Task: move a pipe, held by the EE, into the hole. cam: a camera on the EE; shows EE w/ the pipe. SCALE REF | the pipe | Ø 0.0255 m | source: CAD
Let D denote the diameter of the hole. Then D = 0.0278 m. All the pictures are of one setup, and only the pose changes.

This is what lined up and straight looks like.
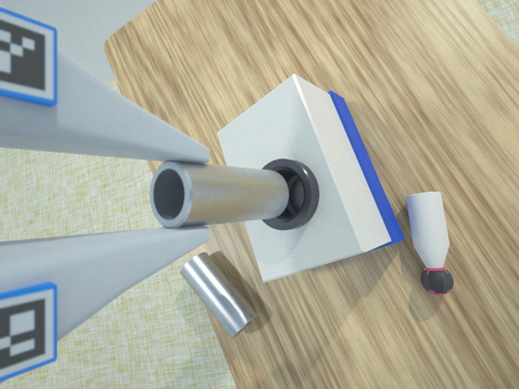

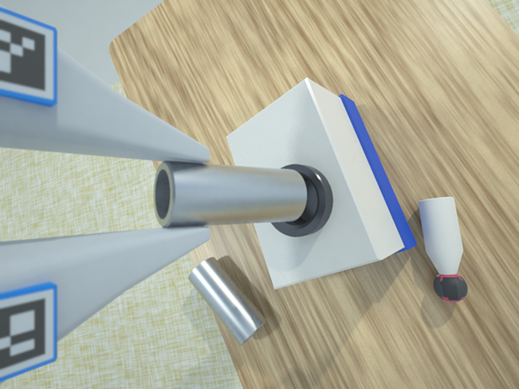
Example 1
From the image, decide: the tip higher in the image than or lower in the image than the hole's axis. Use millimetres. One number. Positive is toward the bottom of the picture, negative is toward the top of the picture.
-2.7

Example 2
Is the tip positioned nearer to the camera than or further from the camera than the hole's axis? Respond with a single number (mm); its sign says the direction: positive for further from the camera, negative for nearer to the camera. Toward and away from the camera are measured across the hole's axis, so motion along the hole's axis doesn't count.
-7.4

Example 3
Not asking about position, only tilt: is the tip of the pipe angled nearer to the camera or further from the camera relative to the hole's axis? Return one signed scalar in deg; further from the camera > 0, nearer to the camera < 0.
-18
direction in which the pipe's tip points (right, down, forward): [0.83, 0.01, 0.56]

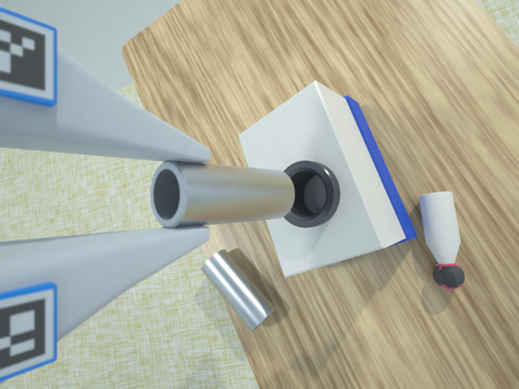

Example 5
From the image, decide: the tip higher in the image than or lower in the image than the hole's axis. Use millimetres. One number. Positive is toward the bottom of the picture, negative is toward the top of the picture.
+0.1

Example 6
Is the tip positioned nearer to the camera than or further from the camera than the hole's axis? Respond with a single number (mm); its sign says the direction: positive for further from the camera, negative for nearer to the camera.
0.0

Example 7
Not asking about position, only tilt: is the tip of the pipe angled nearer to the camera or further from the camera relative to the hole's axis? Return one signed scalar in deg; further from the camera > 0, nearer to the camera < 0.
-5
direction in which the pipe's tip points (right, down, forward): [0.68, 0.00, 0.73]

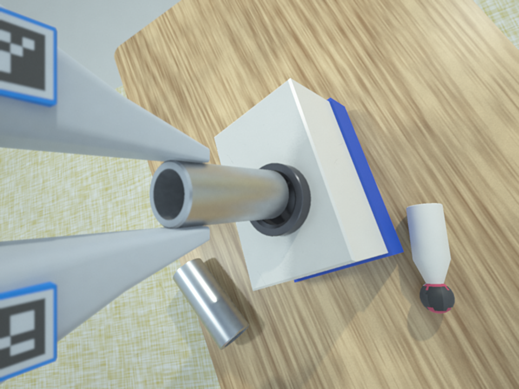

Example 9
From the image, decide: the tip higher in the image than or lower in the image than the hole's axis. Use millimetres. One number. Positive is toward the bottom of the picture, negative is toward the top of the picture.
-2.5

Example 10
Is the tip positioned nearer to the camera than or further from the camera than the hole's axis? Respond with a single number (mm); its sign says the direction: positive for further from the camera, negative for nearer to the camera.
-1.4

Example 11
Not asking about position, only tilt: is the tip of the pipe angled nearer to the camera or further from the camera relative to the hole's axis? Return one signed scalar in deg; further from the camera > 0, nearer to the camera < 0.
+3
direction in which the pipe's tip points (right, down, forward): [0.61, 0.00, 0.79]

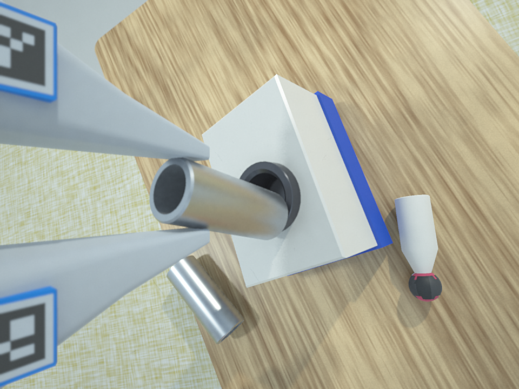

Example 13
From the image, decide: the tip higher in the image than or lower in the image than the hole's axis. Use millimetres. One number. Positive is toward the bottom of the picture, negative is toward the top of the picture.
+9.5

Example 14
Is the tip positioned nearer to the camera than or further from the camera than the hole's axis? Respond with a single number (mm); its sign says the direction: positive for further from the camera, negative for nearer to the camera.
-5.4

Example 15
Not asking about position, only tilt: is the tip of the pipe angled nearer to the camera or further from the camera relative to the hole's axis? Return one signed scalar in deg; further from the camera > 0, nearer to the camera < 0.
+1
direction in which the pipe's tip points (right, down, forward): [0.60, 0.21, 0.77]

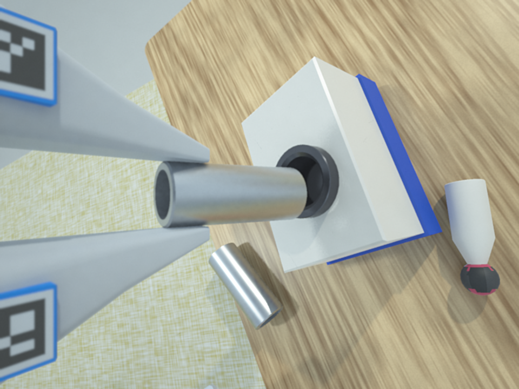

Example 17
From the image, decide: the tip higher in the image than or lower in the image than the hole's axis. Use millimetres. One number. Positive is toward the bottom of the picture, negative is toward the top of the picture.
+6.4

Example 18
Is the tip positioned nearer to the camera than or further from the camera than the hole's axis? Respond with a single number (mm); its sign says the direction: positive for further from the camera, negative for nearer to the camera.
-6.1

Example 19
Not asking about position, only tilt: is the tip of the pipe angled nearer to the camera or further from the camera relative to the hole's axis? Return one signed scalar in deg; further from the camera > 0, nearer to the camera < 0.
-9
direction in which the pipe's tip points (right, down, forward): [0.82, -0.01, 0.57]

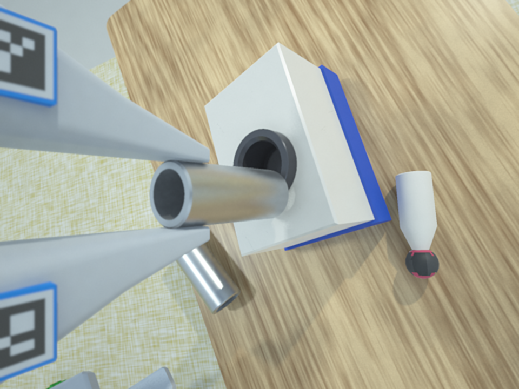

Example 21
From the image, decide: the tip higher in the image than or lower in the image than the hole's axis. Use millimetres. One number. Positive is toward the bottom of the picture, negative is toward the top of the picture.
+15.1

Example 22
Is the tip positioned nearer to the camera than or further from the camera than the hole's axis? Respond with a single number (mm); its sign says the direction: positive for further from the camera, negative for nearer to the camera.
-9.1

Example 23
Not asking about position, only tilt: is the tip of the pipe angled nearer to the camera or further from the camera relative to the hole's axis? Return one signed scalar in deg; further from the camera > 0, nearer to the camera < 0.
+3
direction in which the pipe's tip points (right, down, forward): [0.61, 0.00, 0.79]
